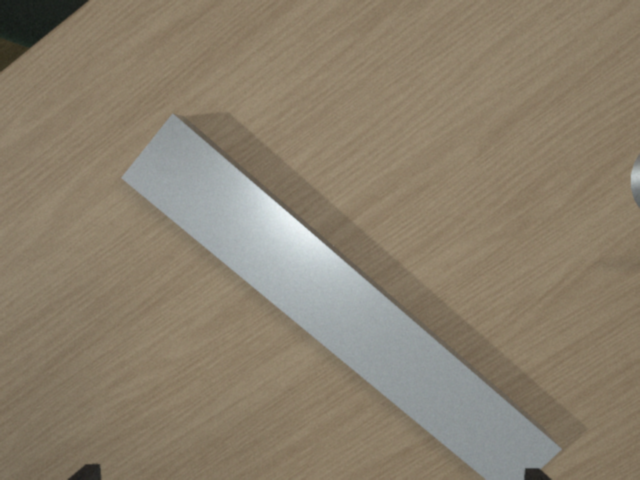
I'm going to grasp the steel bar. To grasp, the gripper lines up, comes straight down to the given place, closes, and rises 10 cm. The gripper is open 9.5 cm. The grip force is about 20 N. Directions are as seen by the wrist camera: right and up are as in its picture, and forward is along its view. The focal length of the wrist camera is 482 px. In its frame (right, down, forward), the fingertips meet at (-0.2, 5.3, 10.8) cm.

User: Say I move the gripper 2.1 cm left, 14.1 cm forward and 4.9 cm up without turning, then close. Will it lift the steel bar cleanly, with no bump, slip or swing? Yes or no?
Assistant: No

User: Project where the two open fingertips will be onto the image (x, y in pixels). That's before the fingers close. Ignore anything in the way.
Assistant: (184, 246) and (368, 249)

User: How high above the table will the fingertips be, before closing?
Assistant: 0.8 cm
